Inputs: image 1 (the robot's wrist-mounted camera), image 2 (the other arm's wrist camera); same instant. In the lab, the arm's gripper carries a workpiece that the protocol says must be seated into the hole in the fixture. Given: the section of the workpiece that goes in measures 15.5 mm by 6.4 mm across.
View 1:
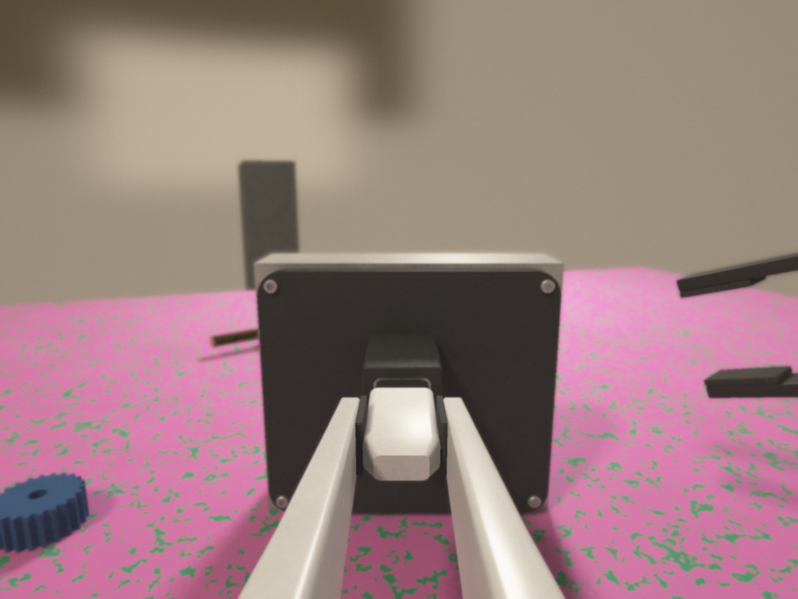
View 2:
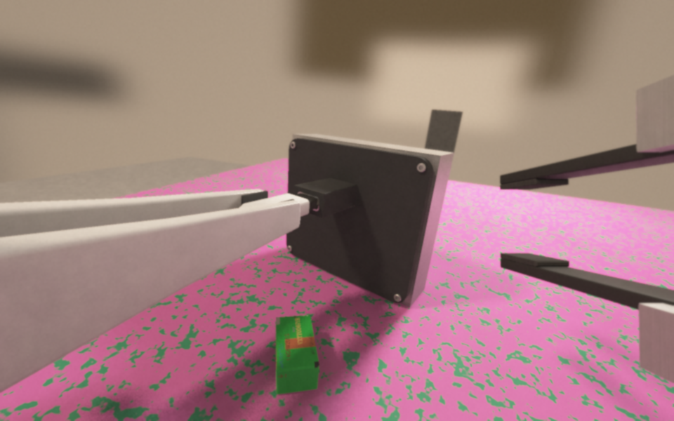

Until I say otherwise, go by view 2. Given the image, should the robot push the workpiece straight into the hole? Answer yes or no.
Yes. It's lined up and straight, so guide it straight in.

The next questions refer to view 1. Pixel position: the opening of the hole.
x=402, y=391

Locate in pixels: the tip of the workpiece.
x=401, y=390

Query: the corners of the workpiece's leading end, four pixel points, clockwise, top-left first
x=376, y=380, x=426, y=380, x=426, y=400, x=376, y=400

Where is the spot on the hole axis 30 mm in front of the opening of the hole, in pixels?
x=402, y=436

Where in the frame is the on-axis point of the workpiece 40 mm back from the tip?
x=401, y=456

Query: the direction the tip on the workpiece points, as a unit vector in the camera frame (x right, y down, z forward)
[0.00, -0.21, 0.98]

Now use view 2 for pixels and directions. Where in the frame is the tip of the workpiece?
x=307, y=200

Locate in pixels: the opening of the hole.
x=308, y=201

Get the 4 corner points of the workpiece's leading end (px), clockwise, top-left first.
x=298, y=193, x=317, y=198, x=317, y=209, x=297, y=202

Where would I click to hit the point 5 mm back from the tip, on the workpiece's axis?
x=301, y=202

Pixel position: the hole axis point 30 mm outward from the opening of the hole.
x=269, y=212

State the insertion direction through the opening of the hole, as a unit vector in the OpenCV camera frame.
[0.59, -0.21, 0.78]

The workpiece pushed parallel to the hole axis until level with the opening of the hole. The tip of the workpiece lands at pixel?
x=307, y=200

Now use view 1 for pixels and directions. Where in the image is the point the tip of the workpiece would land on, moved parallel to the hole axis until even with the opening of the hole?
x=401, y=390
